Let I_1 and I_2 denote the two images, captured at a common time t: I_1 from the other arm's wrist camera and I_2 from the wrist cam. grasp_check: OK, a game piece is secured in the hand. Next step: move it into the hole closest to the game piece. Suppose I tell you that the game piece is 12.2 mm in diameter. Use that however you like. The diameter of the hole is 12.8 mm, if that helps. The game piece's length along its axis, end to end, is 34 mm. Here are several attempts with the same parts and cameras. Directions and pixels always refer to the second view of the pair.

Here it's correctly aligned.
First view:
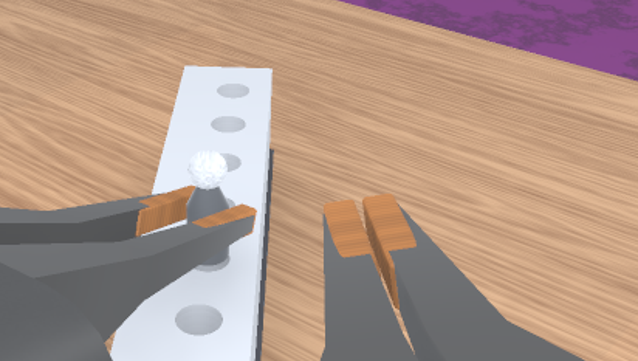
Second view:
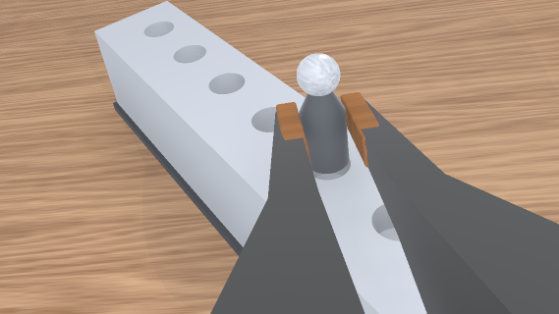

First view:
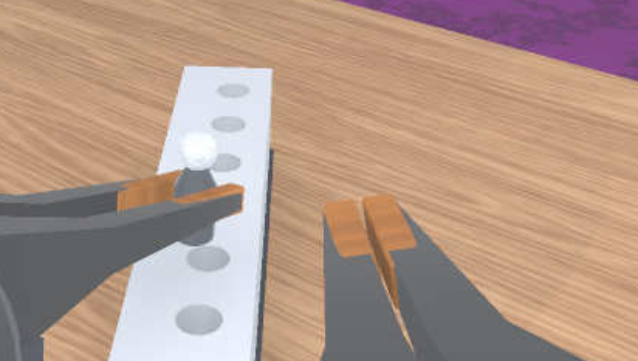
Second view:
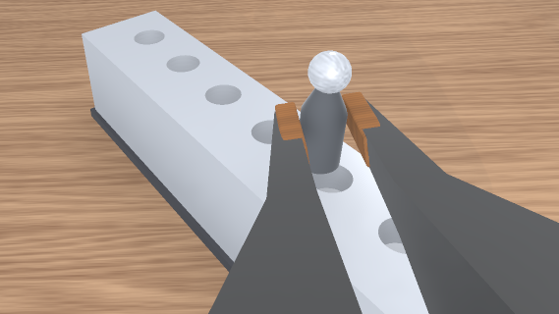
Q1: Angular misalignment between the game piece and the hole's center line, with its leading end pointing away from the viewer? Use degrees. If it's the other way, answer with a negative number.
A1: -0.9
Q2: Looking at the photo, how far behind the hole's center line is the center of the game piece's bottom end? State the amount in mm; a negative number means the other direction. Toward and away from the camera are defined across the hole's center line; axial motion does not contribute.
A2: -2.3
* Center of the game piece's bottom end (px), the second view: [317, 160]
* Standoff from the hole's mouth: 7.6 mm
